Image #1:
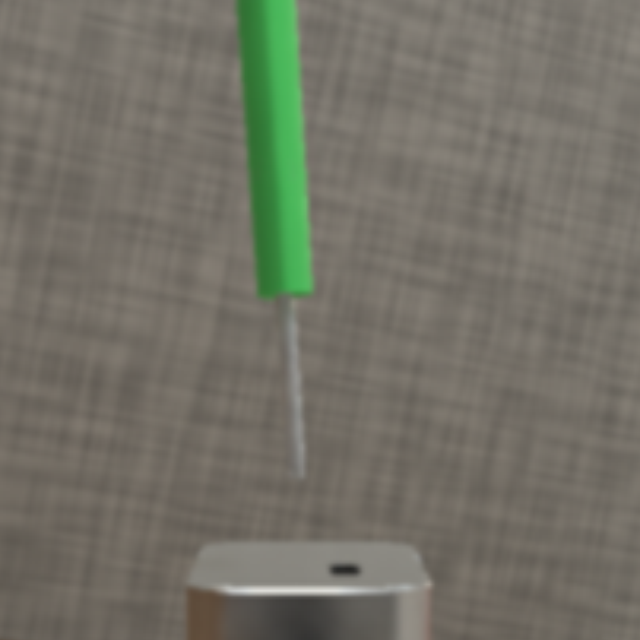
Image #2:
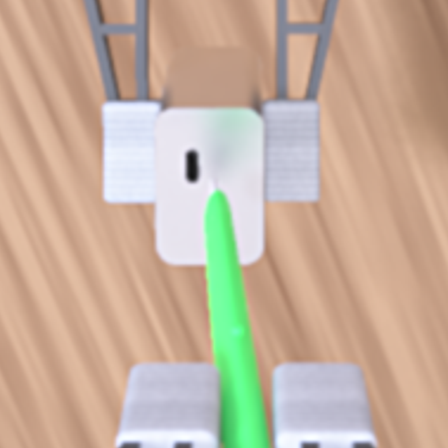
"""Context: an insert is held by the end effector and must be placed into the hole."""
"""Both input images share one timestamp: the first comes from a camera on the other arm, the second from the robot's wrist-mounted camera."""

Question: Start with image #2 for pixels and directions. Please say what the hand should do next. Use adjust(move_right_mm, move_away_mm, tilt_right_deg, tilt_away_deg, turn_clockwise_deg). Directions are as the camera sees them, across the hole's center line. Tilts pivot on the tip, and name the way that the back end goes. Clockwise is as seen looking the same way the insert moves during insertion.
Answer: adjust(-3.3, -1.1, -4, -2, 0)
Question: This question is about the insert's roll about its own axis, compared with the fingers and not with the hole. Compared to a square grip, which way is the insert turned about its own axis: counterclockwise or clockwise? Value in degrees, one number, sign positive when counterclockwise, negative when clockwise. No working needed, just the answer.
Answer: 0
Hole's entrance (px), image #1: [344, 569]
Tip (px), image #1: [296, 477]
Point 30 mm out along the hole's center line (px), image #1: [345, 116]
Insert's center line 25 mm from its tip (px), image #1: [272, 105]
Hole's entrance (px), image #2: [192, 166]
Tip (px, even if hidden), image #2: [214, 189]
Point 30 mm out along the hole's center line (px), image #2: [183, 240]
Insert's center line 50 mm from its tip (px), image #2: [235, 362]
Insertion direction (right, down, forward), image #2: [0.01, -0.27, 0.96]
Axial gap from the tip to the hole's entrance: 6 mm
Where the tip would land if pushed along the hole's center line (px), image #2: [214, 175]
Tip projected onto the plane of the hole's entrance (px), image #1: [296, 566]
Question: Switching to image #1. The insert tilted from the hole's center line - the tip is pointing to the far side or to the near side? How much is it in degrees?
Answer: Near side, 3°
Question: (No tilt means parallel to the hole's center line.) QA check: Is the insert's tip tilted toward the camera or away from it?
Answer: The tip is tilted 3° toward the camera.
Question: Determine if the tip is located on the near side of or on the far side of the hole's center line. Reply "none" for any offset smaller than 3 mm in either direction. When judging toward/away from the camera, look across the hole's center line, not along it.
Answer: none
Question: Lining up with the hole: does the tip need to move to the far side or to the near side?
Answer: Near side
